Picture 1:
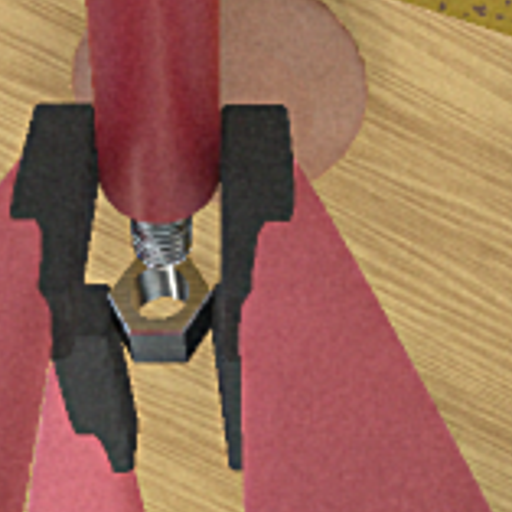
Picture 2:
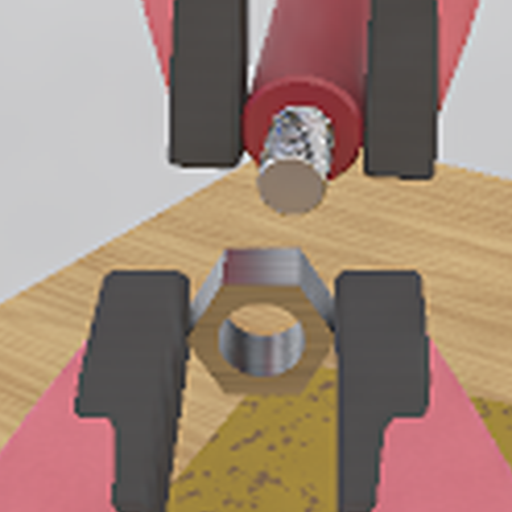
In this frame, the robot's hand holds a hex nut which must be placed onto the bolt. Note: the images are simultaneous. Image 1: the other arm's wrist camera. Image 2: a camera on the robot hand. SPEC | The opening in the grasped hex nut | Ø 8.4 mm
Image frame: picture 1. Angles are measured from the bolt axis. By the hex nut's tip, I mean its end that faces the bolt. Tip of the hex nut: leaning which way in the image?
Left

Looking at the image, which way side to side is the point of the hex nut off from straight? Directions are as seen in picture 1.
Left

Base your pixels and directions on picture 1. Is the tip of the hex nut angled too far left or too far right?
Too far left

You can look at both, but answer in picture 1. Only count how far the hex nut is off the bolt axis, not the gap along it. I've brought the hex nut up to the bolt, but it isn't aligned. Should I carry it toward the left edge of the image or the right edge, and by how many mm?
The right edge, 1 mm

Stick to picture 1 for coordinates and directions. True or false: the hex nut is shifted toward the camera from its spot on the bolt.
False

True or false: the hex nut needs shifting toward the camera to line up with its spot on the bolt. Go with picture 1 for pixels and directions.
True
